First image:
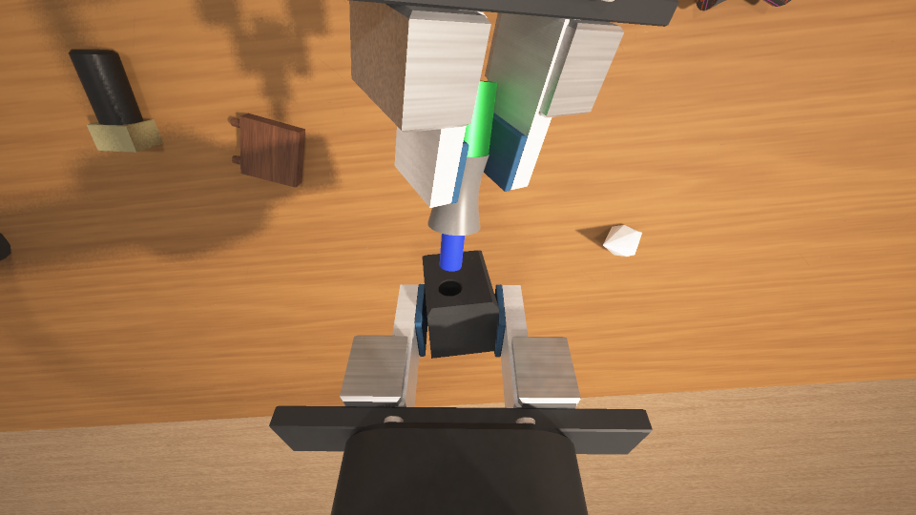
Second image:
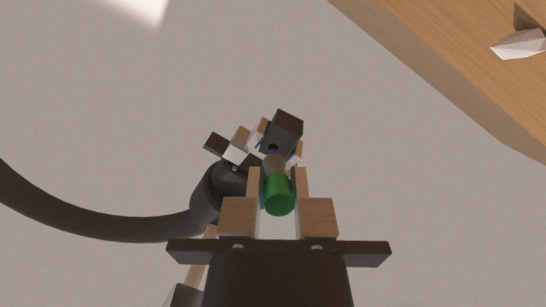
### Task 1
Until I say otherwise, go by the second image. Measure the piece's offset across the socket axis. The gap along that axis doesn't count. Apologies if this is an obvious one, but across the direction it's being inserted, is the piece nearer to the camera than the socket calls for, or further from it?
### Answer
nearer

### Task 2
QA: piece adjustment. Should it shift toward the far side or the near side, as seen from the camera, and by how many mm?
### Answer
Far side, 1.3 mm

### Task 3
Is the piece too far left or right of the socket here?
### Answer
right

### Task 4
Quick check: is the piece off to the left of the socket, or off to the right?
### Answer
It's off to the right.

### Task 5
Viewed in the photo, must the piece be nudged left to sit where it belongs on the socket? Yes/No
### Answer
Yes

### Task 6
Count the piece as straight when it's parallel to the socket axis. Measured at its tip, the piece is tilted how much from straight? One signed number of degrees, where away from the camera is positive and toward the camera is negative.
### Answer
+8°

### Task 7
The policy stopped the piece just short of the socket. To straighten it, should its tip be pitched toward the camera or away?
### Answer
Its tip should be pitched toward the camera.

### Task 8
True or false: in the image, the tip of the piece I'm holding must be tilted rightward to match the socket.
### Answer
True

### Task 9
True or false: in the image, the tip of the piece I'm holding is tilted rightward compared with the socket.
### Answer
False
